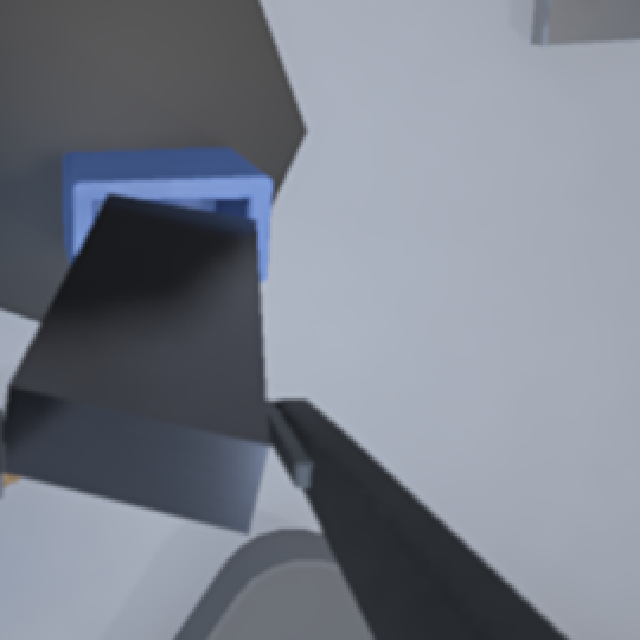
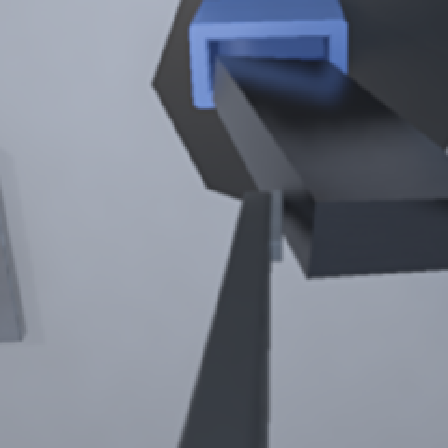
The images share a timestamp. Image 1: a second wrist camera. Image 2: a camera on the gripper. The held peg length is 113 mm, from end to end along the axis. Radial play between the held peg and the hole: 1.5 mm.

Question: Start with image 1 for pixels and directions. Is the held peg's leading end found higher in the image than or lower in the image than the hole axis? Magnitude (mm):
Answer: Higher, 2.8 mm
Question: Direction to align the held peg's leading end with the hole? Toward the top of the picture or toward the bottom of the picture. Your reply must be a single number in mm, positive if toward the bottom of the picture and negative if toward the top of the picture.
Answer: 2.8
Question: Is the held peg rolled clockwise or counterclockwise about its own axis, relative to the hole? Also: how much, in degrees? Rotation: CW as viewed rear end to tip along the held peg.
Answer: Clockwise, 8°
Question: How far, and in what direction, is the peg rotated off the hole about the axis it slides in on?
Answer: 8 degrees clockwise
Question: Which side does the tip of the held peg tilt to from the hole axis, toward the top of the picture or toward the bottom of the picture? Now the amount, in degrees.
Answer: Up, 2°
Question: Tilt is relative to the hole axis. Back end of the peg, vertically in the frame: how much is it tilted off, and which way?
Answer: 2°, down
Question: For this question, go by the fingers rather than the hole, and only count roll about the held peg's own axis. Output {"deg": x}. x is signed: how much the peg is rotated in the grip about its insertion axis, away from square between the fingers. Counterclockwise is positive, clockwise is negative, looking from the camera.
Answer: {"deg": -8}
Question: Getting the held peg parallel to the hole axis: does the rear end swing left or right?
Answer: Right
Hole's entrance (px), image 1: [172, 233]
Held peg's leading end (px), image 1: [176, 233]
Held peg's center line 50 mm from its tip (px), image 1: [160, 303]
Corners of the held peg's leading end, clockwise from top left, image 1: [107, 192], [257, 219], [245, 274], [99, 246]
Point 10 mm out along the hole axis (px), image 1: [178, 244]
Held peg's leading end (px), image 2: [270, 79]
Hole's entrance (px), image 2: [269, 64]
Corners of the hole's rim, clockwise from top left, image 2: [207, 41], [329, 37], [330, 87], [210, 91]
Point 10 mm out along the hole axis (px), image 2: [269, 73]
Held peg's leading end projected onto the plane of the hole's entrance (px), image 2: [271, 71]
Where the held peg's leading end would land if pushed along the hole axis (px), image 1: [170, 224]
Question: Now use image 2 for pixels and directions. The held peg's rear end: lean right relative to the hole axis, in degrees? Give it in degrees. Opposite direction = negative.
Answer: 15
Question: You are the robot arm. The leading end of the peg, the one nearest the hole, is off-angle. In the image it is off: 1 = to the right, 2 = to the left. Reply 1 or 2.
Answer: 2
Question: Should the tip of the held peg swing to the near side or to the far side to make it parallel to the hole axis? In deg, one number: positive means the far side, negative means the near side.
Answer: -3
